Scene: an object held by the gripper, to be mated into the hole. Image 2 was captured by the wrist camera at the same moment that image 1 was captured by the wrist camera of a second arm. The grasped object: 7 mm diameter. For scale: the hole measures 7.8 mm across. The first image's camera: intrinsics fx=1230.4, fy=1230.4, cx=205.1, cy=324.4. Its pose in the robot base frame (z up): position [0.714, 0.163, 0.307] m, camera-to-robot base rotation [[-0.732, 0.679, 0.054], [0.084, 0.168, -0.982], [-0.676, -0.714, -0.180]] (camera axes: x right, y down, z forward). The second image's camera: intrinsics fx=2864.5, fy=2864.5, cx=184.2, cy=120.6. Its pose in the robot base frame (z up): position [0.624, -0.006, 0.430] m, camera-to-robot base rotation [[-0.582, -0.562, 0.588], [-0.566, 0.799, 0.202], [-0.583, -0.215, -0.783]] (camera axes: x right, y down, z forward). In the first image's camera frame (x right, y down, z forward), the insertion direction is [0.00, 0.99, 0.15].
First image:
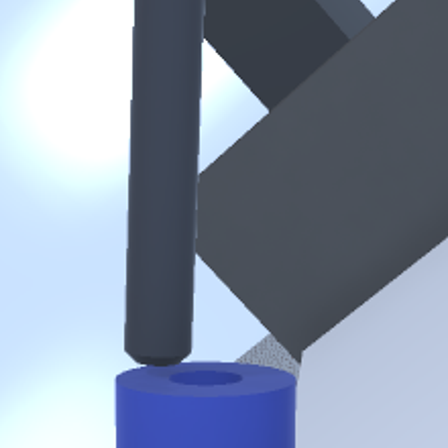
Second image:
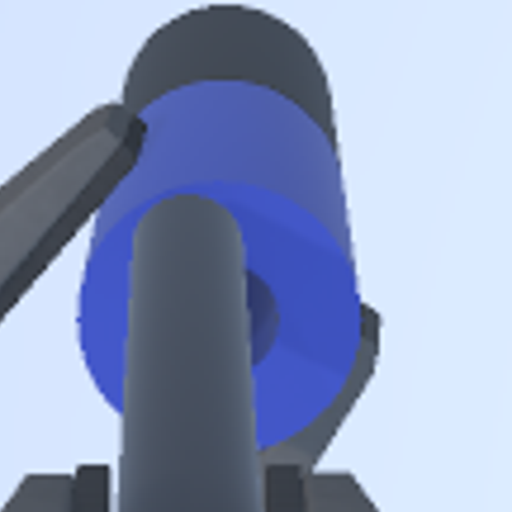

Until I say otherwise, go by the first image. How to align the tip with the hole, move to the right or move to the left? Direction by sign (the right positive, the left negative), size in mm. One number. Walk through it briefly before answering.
Tip at (157, 361), hole at (205, 377)
Gap along the axis ≈ 1.1 mm
Pushed straight in, it lands at (157, 372)
Its miss has a component of 47.9 px to the left
Scale that way ≈ 9.74 px/mm
Offset = 47.9 / 9.74 = 4.9 mm
So: 4.9
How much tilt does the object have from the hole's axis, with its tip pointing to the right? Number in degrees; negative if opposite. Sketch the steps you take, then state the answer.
Tip at (157, 361)
30 mm back along its center line: (167, 66)
If it were straight, that would be at (155, 66)
The difference has a component of 11.3 px to the right
At about 10.01 px/mm, that's 11.3 / 10.01 = 1.1 mm
Its back end leans asin(1.1 / 30) = 2° that way, so its tip points to the left
So: -2
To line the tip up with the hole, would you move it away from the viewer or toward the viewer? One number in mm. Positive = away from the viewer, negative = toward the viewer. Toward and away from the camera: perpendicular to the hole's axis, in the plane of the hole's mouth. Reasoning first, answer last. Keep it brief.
The first image: tip at (157, 361), hole at (205, 377)
The second image: tip at (187, 242), hole at (219, 319)
Let g be the gap along the axis, d the offset away from the first image's camera, and s the offset to the right in the first image
s ≈ -4.9 mm
In the first image it looks 1.7 mm out along the axis: 0.98 g + 0.19 d = 1.7
In the second image it looks -4.8 mm out along the axis: 0.28 g - 0.77 d + 0.57 s = -4.8
Solving: g = 1.1 mm, d = 3.0 mm
So: -3.0
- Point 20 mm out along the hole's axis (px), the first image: (205, 179)
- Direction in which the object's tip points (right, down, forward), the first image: [-0.04, 0.99, 0.16]
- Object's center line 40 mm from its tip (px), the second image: (188, 467)
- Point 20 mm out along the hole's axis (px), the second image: (215, 415)
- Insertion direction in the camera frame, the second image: [0.02, -0.21, 0.98]
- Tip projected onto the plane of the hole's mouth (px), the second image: (188, 237)
